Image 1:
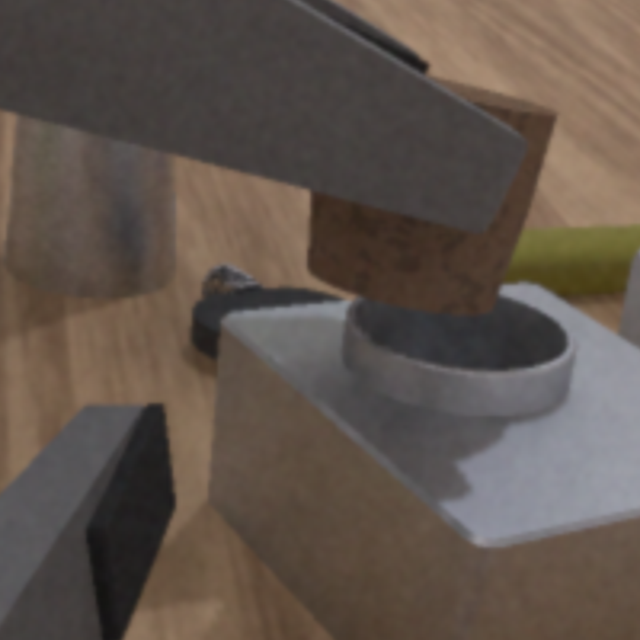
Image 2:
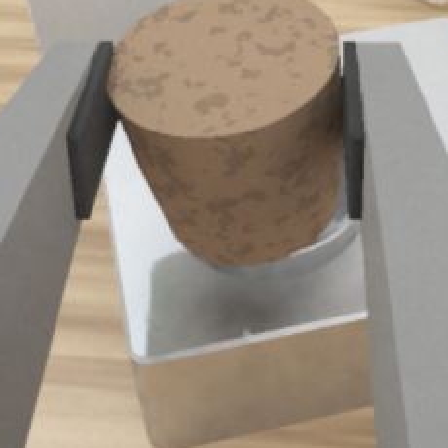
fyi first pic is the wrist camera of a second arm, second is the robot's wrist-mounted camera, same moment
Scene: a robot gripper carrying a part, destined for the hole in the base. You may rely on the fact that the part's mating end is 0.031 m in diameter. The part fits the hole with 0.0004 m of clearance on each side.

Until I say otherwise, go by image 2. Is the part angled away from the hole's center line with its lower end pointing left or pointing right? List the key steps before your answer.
Lower end at (253, 198)
20 mm back along its center line: (232, 102)
If it were straight, that would be at (249, 113)
The difference has a component of 16.2 px left
At about 7.0 px/mm, that's 16.2 / 7.0 = 2.3 mm
Its top leans asin(2.3 / 20) = 7° that way, so its lower end points right
So: right
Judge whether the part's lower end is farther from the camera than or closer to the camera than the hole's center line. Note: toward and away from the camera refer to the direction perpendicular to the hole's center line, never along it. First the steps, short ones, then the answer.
Image 2: lower end at (253, 198), hole at (266, 169)
Image 1: lower end at (401, 286), hole at (462, 324)
Let g be the gap along the axis, d the offset away from image 2's camera, and s the offset to the right in image 2
s ≈ -2.3 mm
In image 2 it looks -4.3 mm out along the axis: 0.62 g + 0.79 d + 0.01 s = -4.3
In image 1 it looks 4.0 mm out along the axis: 0.93 g + 0.17 d - 0.33 s = 4.0
Solving: g = 5.2 mm, d = -9.5 mm
So: closer
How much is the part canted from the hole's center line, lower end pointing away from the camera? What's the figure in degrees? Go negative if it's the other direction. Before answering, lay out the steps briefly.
If it were straight, the part would be seen about 37° from end-on
It's seen about 45° from end-on
Its top leans 45 - 37 = 8° farther from the camera, so its lower end points closer to the camera
So: -8
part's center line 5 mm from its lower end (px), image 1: (408, 252)
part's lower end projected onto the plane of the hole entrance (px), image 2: (254, 217)
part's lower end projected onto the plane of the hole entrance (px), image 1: (396, 320)
